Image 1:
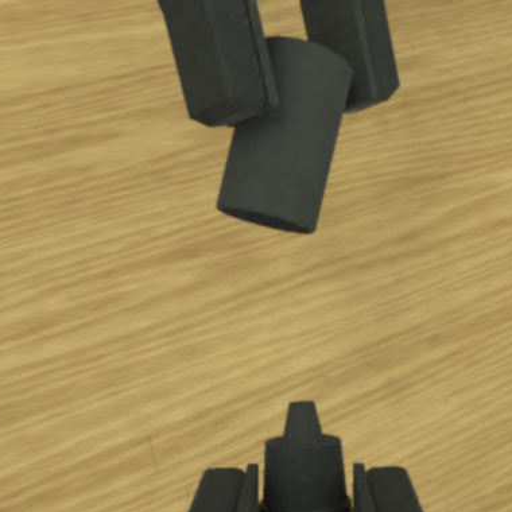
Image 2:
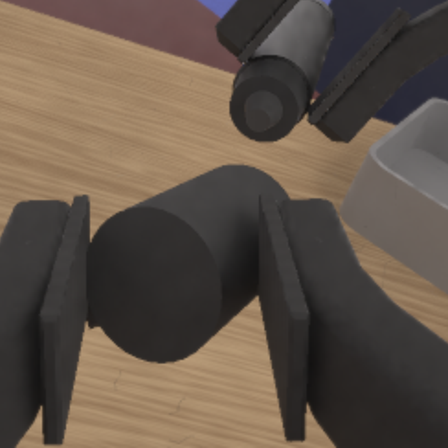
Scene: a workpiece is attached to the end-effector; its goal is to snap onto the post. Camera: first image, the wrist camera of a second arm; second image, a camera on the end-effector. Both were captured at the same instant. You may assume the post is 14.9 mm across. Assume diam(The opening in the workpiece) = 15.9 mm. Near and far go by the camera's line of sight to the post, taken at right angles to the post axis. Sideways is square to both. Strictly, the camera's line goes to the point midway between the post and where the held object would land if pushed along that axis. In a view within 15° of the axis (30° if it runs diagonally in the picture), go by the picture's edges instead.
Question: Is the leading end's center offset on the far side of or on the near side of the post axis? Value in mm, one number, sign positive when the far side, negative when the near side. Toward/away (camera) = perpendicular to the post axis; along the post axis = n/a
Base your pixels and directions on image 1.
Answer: 2.6
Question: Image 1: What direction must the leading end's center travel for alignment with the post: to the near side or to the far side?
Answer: Near side
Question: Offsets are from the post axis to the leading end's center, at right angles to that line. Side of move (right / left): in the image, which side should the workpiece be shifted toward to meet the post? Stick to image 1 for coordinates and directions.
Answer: Right
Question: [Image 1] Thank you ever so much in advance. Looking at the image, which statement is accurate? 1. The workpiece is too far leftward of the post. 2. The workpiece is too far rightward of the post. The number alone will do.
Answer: 1
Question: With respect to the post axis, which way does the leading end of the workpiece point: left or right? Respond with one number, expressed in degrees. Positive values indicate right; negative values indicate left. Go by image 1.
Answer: -15
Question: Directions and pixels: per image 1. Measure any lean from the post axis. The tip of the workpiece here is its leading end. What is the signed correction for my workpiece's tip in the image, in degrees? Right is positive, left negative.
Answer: 15°
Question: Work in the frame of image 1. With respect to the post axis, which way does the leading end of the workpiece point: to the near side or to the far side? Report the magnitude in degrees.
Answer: Far side, 1°
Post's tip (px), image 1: [301, 402]
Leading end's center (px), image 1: [265, 221]
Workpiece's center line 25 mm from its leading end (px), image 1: [297, 83]
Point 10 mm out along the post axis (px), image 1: [299, 345]
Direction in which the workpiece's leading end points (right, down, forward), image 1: [-0.23, 0.97, 0.01]
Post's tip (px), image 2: [258, 120]
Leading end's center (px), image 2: [240, 224]
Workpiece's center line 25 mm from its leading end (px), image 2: [165, 274]
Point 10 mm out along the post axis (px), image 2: [248, 138]
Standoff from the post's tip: 32.2 mm
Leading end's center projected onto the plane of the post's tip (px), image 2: [271, 148]
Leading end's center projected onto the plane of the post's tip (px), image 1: [272, 401]
